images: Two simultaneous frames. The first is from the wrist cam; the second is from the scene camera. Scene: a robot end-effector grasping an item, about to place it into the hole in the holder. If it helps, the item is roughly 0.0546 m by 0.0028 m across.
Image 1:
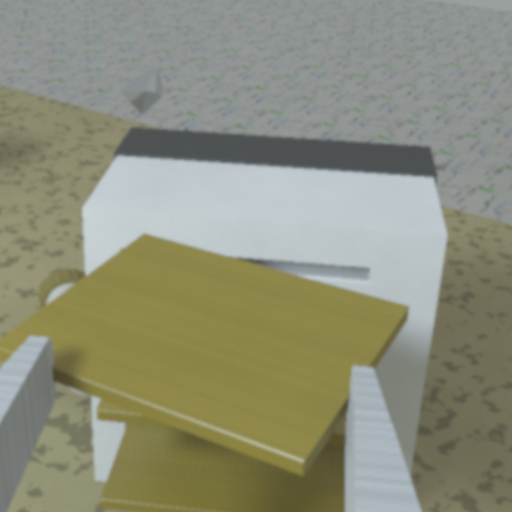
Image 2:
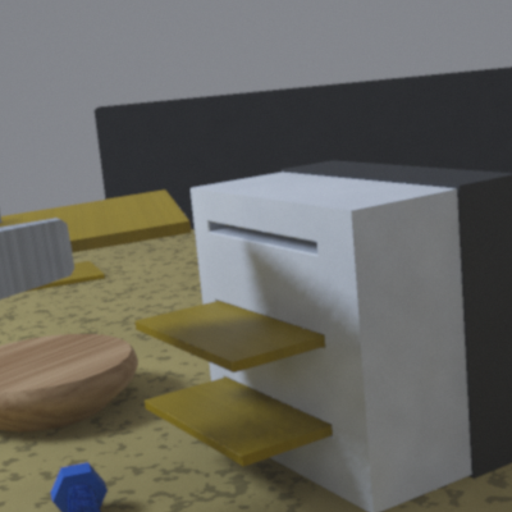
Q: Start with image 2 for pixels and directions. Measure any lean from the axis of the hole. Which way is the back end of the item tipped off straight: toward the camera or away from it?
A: The back end is tipped away from the camera.

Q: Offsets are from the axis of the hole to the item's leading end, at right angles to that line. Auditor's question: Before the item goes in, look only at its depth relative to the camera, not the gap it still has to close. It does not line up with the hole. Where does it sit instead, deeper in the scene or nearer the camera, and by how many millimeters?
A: Nearer the camera, 9 mm

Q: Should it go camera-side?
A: No.

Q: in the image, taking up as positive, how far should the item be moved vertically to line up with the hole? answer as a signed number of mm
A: -11 mm

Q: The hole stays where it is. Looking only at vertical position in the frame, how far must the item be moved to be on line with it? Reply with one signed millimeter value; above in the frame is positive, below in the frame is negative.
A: -11 mm

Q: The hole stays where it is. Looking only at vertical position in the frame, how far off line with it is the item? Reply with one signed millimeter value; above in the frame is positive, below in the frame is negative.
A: +11 mm
